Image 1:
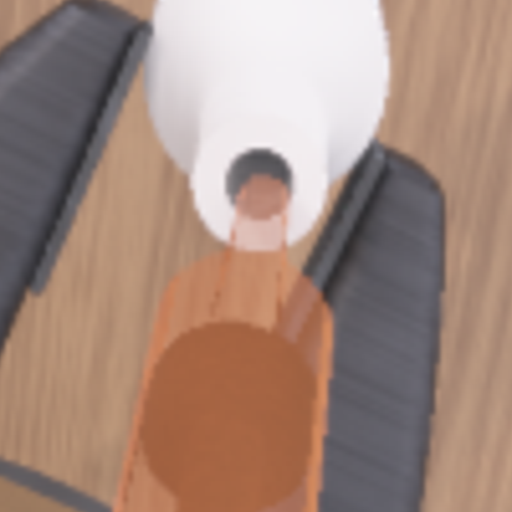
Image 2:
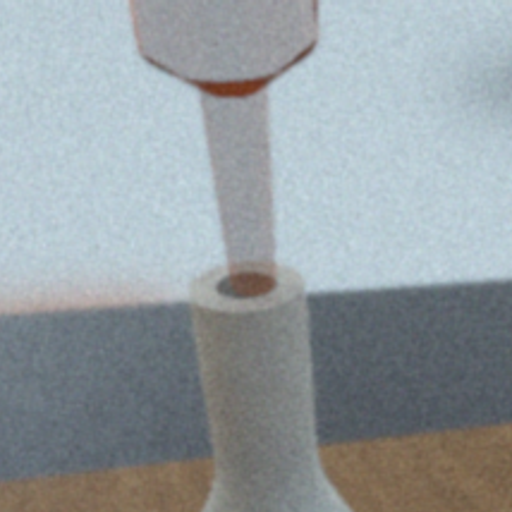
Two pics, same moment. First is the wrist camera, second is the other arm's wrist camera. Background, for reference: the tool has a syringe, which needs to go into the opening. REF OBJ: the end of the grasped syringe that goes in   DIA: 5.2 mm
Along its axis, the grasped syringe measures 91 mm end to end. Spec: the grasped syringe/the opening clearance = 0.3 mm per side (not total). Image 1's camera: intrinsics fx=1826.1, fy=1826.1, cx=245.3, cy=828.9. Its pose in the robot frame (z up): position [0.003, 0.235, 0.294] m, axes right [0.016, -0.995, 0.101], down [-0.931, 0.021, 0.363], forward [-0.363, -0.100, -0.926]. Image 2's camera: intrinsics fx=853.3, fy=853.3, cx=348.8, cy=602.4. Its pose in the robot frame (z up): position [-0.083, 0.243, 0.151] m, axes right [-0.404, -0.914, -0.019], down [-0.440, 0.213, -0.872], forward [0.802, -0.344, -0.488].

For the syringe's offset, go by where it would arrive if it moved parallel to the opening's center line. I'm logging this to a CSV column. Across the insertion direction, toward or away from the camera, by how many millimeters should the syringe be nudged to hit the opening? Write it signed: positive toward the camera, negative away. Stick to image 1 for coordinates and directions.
1.1

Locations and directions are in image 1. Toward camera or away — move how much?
1.1 mm toward the camera.

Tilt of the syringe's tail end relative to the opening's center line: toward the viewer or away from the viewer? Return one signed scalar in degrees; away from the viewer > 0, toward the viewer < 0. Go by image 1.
11

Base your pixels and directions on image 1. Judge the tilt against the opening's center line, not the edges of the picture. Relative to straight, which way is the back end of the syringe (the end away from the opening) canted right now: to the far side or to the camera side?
Far side

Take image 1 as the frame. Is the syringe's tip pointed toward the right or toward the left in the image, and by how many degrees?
Toward the right, 3°

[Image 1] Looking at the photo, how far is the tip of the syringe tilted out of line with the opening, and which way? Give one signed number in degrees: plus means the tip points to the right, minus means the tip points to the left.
3°

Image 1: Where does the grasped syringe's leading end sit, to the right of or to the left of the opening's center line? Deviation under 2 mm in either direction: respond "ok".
ok

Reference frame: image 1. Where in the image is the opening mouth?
[259, 184]

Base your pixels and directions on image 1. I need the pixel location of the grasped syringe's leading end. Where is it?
[264, 200]

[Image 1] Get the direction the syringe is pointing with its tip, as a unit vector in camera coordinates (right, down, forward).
[0.08, -0.72, 0.69]

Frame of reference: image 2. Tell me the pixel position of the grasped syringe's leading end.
[254, 282]

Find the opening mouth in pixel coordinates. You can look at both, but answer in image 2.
[246, 285]

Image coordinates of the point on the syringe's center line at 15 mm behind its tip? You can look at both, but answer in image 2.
[236, 112]

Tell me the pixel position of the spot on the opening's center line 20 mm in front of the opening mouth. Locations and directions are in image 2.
[216, 28]

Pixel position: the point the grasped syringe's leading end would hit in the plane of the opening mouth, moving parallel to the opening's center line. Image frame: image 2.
[254, 288]

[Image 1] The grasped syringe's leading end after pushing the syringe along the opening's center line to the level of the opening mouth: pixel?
[264, 198]

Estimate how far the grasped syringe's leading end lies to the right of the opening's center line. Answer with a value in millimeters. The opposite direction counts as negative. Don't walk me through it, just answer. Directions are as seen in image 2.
0.7
